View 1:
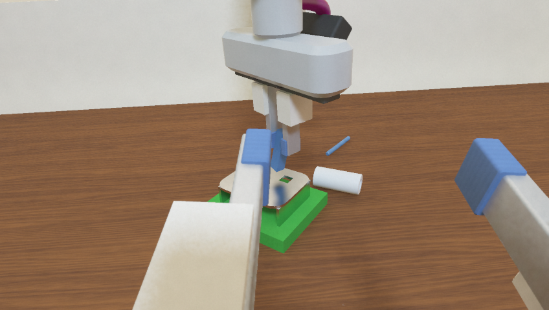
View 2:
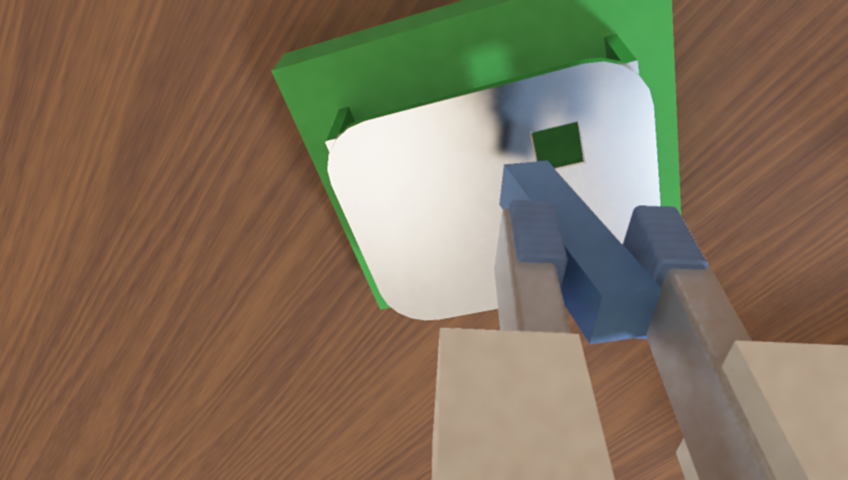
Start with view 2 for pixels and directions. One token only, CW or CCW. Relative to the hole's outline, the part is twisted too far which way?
CW
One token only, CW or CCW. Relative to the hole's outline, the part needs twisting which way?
CCW
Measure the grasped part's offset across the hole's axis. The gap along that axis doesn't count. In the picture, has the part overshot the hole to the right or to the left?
It has overshot to the left.
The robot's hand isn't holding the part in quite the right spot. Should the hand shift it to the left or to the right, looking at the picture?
It should shift it to the right.
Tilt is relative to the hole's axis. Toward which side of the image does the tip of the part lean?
Left
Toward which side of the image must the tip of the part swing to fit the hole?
Right
